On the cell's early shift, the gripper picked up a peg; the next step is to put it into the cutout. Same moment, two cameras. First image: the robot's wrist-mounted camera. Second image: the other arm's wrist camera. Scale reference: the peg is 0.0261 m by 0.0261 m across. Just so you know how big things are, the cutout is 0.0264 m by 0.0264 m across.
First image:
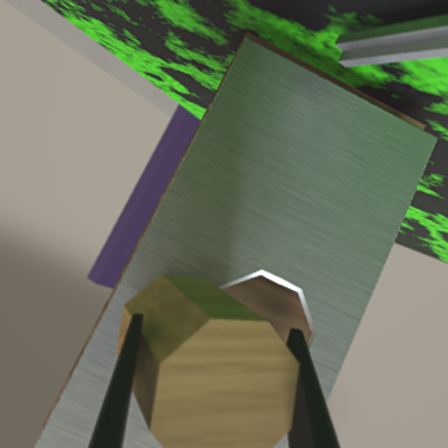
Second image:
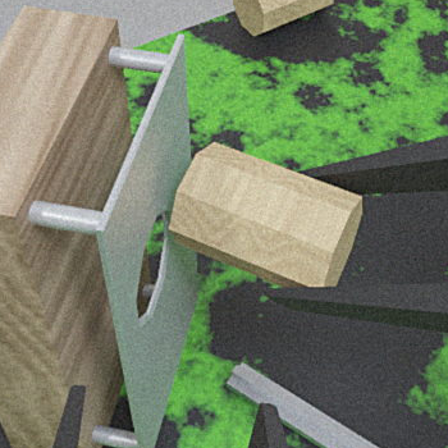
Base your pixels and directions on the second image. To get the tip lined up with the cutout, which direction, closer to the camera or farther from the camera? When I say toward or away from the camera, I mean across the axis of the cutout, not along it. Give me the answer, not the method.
Closer
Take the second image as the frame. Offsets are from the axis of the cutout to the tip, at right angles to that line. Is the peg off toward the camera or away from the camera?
away from the camera
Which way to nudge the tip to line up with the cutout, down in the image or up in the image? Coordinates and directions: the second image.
Down
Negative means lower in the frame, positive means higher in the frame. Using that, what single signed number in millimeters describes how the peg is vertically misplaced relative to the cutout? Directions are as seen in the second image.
+20.4 mm
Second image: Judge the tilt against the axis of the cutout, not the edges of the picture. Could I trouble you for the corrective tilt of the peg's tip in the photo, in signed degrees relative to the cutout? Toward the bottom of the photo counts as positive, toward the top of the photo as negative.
+12°
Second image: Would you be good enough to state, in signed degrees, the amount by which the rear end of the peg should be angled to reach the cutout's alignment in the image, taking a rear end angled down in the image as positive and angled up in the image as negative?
-12°
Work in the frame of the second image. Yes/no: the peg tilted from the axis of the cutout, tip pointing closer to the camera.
No
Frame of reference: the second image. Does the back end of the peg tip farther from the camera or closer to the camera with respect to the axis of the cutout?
Closer
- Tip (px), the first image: (174, 330)
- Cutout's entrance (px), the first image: (258, 331)
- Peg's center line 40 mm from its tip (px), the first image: (226, 393)
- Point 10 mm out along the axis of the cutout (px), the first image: (264, 339)
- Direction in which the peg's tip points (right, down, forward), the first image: [-0.39, 0.04, 0.92]
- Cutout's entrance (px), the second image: (154, 266)
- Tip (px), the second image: (195, 192)
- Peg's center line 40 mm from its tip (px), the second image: (337, 248)
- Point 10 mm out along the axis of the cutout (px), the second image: (192, 273)
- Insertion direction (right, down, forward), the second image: [-0.98, -0.15, 0.13]
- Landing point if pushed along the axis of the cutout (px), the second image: (174, 189)
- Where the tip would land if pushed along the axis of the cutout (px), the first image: (174, 326)
